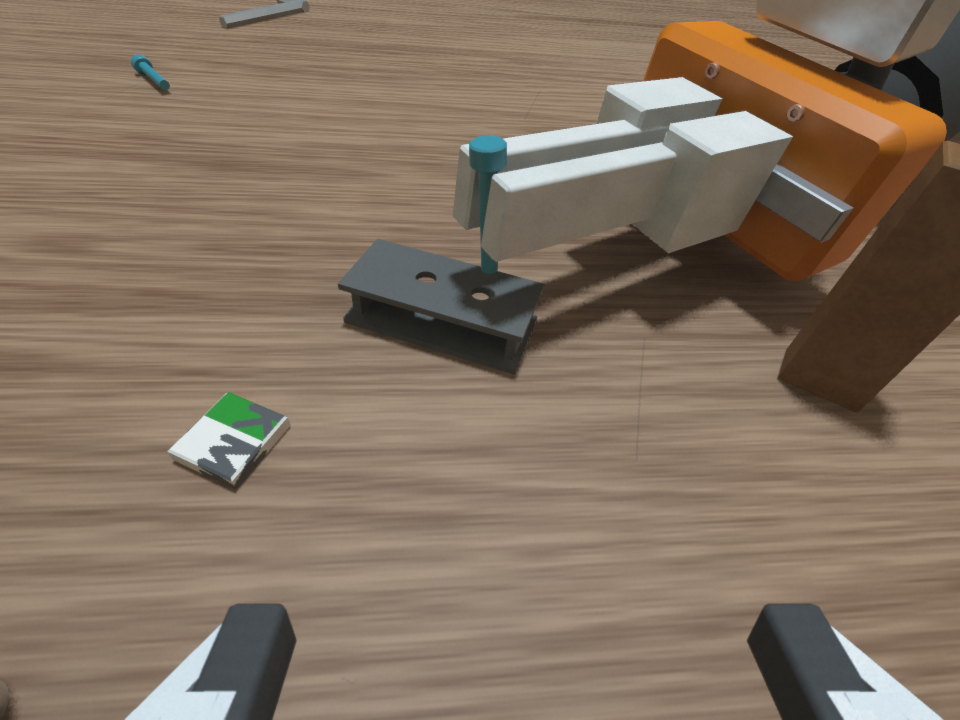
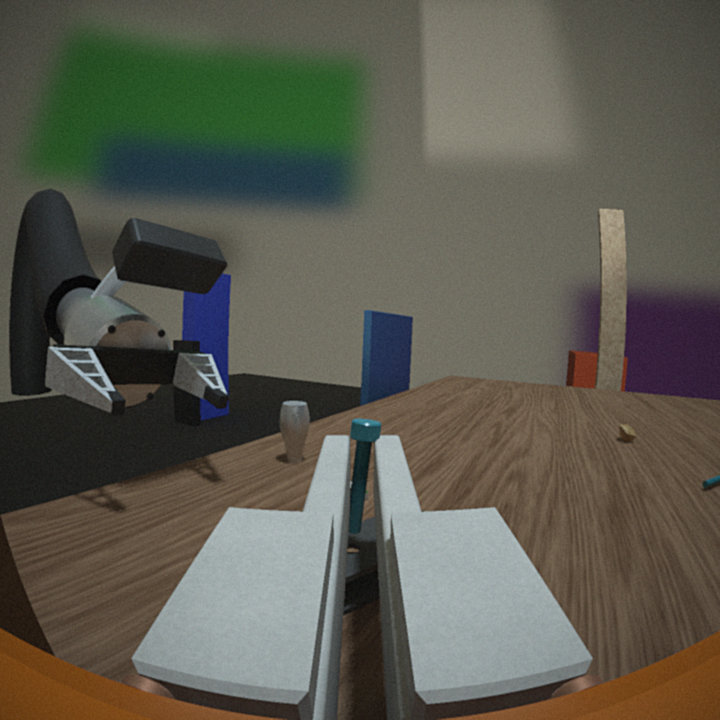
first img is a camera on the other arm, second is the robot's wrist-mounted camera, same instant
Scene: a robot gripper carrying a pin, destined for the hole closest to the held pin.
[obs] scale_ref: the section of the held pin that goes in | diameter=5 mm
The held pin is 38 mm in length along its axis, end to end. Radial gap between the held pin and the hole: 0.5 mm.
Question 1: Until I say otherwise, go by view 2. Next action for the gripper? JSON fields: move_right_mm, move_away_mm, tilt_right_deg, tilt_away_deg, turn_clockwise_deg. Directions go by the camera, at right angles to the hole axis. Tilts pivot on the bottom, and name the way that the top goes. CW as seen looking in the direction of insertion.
{"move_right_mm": -0.2, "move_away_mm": 2.5, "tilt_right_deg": -4, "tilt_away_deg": -4, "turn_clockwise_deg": 0}
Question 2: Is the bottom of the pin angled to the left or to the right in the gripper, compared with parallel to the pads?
left
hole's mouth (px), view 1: (480, 293)
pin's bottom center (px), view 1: (489, 268)
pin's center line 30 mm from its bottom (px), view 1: (488, 172)
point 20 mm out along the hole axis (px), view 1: (486, 238)
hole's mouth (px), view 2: (352, 547)
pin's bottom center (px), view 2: (353, 530)
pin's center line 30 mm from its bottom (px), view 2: (363, 445)
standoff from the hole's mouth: 9 mm
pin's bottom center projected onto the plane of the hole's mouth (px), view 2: (352, 551)
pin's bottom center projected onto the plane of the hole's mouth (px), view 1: (487, 290)
